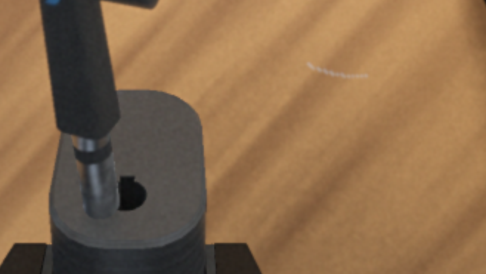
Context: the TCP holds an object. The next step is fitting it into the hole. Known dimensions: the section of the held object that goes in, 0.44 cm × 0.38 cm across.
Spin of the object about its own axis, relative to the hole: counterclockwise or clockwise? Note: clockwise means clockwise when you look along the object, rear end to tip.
clockwise

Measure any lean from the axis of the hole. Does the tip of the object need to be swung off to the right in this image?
No.

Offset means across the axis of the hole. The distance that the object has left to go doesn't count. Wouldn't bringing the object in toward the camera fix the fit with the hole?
No

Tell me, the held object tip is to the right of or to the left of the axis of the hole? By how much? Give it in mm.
left, 2.6 mm

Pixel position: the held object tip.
[102, 205]

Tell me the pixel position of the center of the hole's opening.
[126, 195]

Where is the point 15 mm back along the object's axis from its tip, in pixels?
[83, 87]

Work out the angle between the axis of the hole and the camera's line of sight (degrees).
45°

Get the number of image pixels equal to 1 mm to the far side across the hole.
7.1

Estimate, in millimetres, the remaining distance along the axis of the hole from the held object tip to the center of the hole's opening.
0.8 mm

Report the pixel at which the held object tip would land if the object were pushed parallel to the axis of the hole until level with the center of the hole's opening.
[102, 211]
